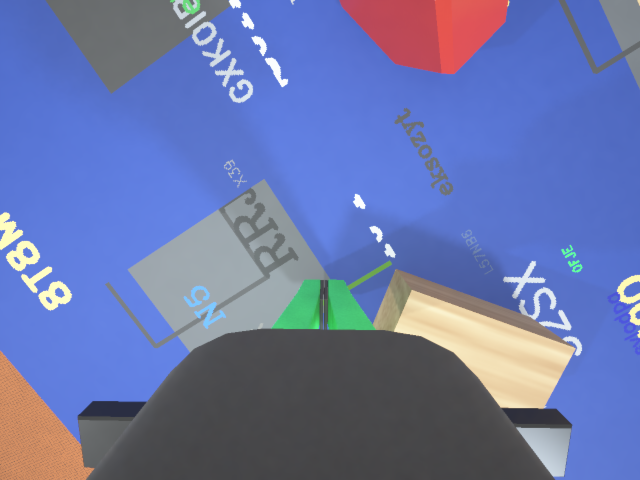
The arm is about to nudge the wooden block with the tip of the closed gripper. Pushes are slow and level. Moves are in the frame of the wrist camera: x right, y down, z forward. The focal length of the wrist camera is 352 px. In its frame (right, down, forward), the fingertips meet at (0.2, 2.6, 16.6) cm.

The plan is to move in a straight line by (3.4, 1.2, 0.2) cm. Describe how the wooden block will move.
It slides along with almost no turn.

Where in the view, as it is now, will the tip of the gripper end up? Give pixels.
(396, 318)

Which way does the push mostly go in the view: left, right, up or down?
right

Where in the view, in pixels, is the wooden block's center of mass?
(458, 346)
